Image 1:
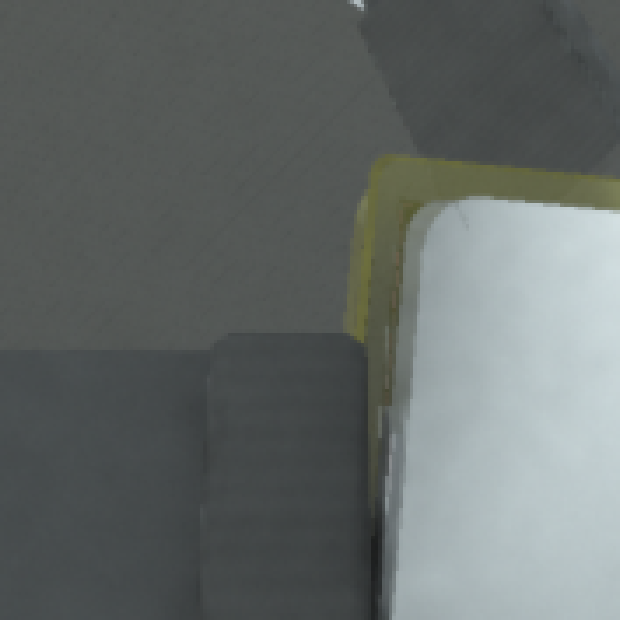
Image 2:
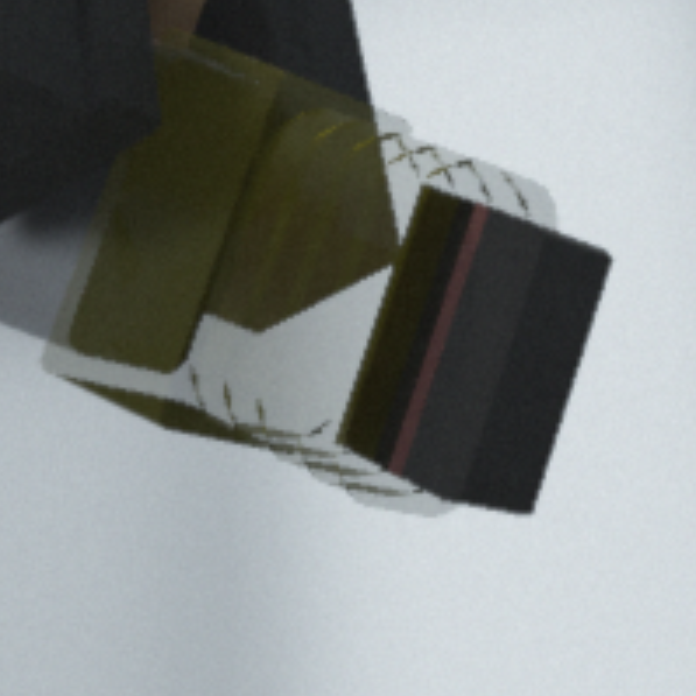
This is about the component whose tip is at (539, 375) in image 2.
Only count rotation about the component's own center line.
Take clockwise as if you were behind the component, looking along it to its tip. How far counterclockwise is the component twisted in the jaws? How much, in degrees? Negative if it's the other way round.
-4.7

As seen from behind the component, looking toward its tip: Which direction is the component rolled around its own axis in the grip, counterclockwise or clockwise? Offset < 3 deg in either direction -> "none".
clockwise

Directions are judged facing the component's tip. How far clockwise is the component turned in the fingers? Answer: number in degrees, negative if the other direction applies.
-4.7
